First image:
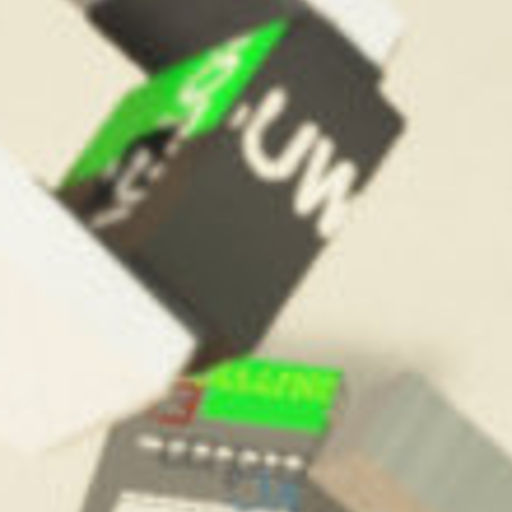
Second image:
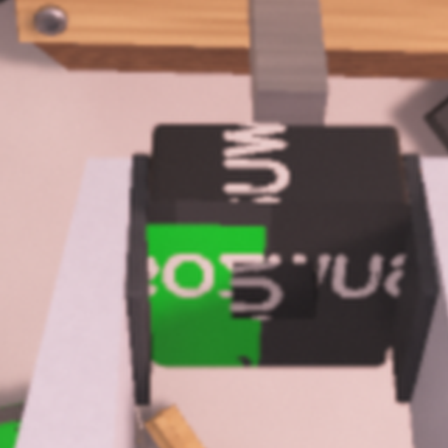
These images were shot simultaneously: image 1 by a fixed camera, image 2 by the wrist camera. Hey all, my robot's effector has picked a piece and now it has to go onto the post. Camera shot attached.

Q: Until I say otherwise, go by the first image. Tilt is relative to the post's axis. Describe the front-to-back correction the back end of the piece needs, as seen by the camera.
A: Leaning away from the camera
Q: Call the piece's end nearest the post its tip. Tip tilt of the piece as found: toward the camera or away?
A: As found, the tip is tilted 5° away from the camera.
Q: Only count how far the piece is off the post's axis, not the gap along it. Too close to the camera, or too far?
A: Too far.
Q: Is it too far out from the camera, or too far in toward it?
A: Too far out from the camera, 1.2 mm.
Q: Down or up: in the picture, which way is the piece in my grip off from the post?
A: up
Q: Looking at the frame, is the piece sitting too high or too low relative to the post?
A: Too high
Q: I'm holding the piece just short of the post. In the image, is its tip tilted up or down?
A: Down
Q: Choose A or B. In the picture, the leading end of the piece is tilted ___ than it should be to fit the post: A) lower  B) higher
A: A
